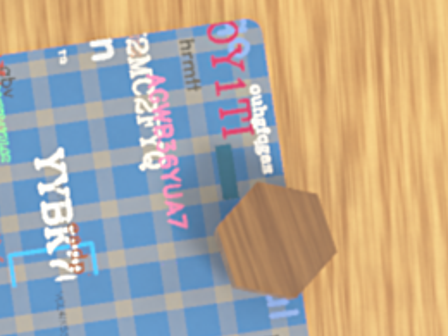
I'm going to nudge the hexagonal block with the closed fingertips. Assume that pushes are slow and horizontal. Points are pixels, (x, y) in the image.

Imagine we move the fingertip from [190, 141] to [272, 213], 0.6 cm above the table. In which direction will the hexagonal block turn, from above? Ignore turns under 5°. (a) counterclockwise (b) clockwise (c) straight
b
